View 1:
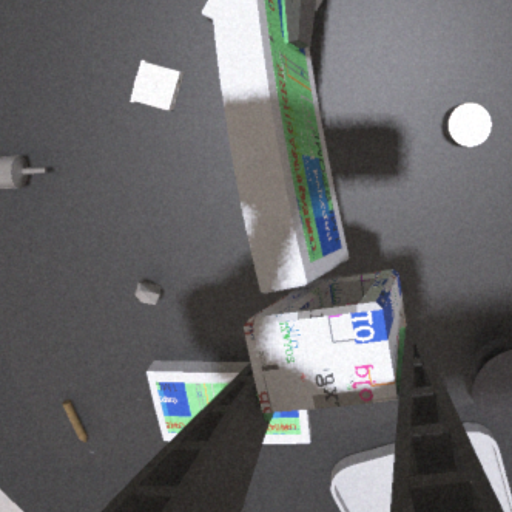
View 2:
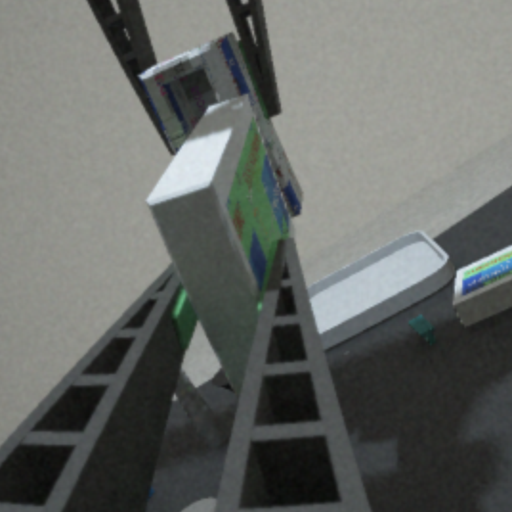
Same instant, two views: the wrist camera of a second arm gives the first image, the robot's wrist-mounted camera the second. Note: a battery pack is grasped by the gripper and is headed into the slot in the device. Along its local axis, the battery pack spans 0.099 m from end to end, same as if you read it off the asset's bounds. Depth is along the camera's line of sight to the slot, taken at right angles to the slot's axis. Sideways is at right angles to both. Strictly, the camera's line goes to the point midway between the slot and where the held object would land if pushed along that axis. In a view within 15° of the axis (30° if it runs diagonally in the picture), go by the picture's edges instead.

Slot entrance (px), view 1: [340, 288]
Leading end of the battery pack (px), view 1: [311, 274]
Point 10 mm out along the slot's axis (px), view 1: [335, 254]
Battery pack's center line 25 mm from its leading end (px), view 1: [294, 196]
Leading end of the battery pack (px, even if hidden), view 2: [253, 169]
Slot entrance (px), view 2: [213, 147]
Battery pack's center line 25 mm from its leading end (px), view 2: [248, 192]
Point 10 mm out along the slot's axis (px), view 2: [208, 155]
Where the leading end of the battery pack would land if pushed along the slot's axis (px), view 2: [254, 165]
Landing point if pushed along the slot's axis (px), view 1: [313, 287]
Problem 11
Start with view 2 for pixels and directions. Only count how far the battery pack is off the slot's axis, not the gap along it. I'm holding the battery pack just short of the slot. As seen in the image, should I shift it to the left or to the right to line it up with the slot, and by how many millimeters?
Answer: To the left, 16.2 mm
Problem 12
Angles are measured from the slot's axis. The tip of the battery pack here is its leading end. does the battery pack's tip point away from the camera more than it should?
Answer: yes
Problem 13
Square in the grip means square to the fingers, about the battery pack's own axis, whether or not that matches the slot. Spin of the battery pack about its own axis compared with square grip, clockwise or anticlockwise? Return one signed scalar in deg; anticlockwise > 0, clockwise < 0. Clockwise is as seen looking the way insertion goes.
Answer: 10
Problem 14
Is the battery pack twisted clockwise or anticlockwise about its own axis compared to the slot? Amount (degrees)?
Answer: 5° clockwise
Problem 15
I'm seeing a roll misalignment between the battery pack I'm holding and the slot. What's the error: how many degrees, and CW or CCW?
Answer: 5° CW
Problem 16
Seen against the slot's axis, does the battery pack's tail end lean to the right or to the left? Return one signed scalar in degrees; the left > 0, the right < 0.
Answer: -2
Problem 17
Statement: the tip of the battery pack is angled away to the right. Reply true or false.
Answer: false
